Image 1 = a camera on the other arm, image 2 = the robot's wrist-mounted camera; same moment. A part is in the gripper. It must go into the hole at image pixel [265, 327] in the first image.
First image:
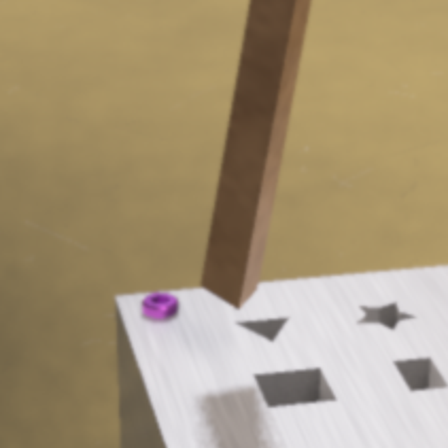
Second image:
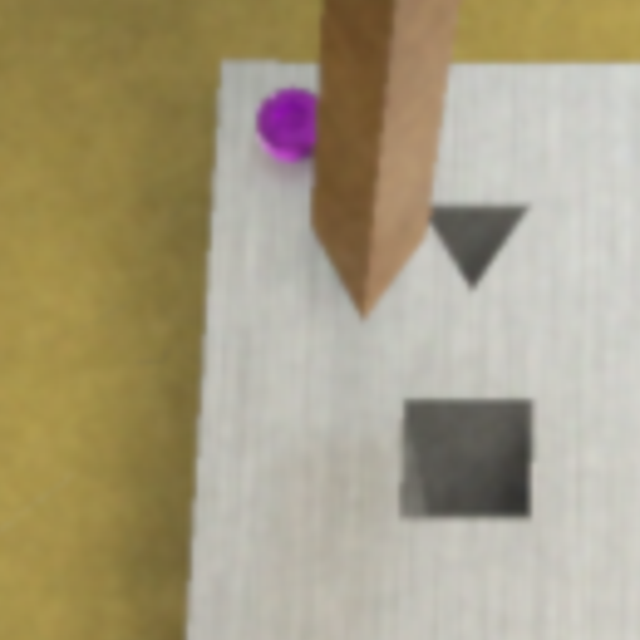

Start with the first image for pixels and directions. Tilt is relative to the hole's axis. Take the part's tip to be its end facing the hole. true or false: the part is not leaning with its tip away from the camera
true
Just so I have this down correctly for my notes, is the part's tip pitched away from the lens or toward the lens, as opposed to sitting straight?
Toward
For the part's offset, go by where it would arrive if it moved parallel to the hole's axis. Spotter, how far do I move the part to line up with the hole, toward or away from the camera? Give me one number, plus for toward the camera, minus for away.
-9 mm
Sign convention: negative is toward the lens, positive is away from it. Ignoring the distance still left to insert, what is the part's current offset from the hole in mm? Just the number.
-9
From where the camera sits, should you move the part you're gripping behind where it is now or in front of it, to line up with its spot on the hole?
Behind
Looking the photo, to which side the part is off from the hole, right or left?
Left
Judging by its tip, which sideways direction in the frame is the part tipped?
Left
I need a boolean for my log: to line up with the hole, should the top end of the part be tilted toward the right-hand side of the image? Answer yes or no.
no
